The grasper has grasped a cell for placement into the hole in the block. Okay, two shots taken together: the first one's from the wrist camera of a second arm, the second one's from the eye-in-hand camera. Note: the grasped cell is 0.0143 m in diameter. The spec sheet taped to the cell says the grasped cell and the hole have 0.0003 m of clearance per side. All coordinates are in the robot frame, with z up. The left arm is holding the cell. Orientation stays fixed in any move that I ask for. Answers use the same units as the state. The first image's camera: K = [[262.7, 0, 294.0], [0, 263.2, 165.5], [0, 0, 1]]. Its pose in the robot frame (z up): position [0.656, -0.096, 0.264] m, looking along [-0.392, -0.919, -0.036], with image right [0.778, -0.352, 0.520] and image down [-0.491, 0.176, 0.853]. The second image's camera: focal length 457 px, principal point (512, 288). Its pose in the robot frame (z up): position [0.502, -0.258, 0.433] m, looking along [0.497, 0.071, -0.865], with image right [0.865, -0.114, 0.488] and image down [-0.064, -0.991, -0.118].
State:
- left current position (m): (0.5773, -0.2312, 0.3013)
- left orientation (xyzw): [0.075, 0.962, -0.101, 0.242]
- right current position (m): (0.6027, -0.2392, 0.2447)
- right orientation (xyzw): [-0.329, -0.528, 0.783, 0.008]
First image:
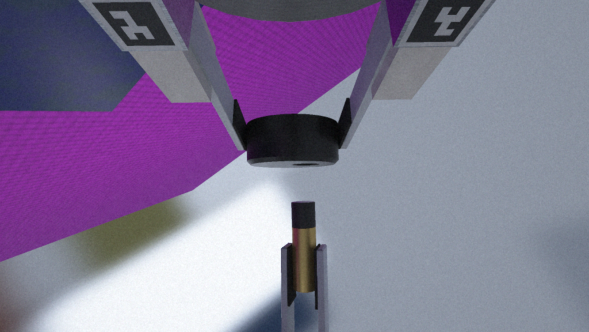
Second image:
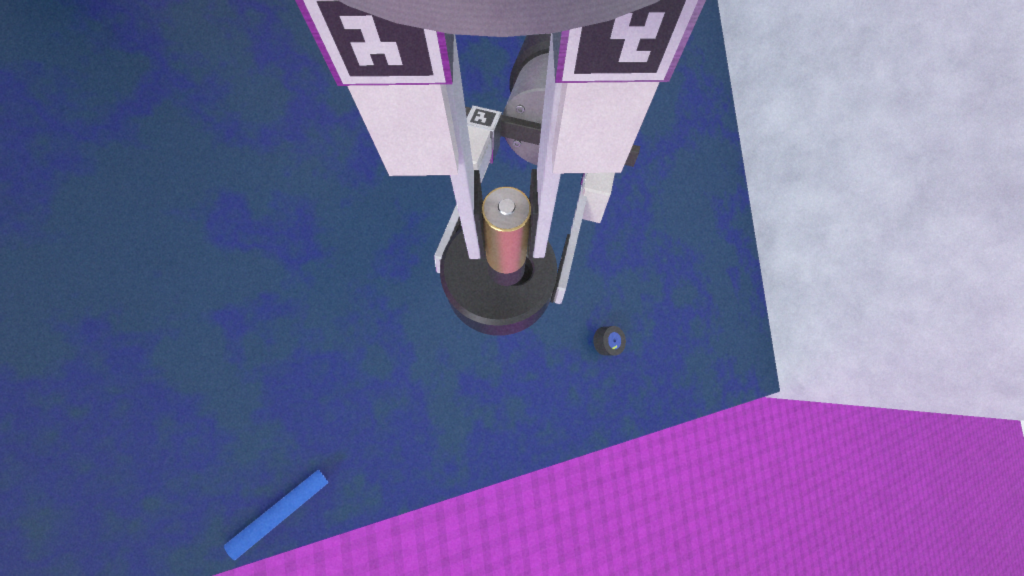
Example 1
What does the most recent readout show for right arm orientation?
[-0.329, -0.528, 0.783, 0.008]
